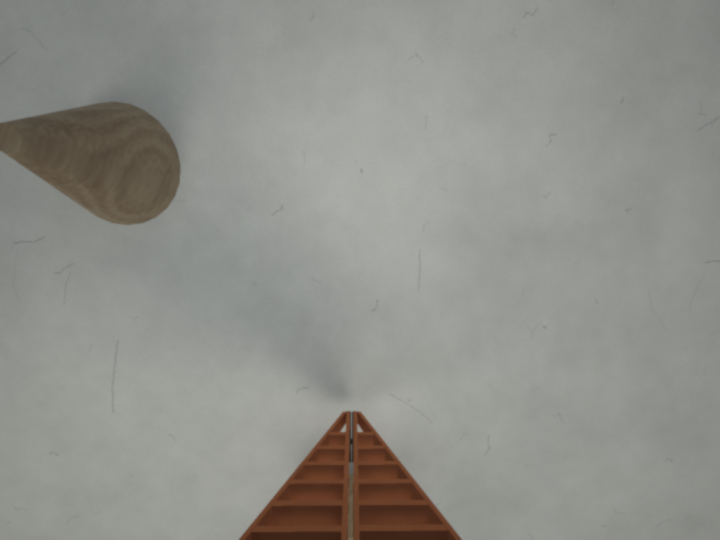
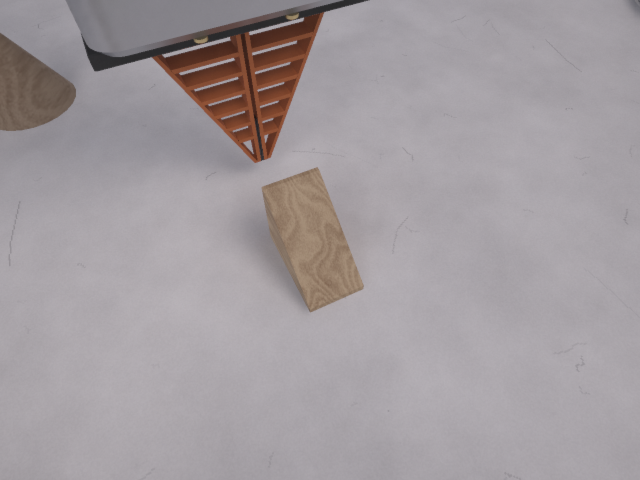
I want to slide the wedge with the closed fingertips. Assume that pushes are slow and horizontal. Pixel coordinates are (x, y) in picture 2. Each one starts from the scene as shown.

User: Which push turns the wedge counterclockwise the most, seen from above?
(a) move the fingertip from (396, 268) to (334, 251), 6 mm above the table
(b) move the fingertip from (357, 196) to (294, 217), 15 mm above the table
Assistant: (b)

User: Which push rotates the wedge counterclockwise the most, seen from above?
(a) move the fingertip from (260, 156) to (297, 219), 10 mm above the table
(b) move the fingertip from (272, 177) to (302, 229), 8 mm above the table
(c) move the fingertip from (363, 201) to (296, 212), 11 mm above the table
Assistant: (c)
